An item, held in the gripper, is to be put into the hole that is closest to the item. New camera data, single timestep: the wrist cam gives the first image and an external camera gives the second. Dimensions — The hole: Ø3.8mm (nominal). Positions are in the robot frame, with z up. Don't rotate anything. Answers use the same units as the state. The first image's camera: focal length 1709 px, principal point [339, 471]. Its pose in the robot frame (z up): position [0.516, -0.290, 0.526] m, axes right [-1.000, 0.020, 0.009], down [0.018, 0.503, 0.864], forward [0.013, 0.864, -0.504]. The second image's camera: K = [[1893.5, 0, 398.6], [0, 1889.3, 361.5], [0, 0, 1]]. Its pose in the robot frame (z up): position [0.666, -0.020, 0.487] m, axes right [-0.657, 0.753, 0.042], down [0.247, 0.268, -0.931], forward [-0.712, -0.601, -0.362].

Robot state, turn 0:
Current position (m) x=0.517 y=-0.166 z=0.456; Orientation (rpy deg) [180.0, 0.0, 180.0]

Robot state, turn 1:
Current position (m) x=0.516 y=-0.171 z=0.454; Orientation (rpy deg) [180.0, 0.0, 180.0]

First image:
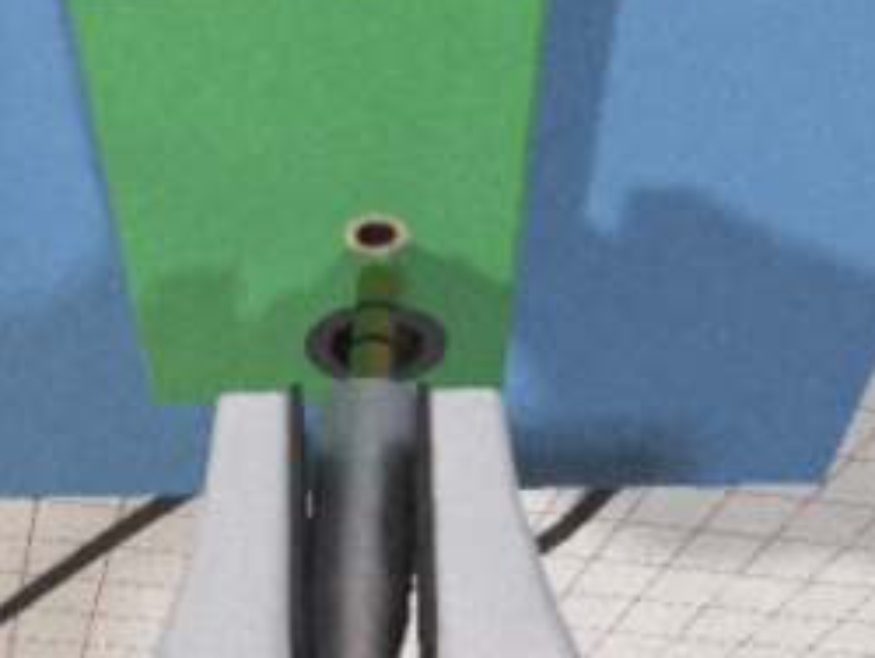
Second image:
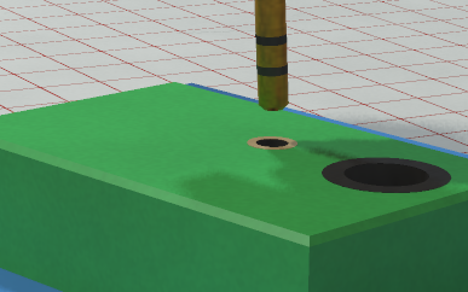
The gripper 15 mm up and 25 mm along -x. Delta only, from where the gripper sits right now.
x=-0.025 y=0.000 z=0.015
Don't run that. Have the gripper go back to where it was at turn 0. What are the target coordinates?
x=0.517 y=-0.166 z=0.456
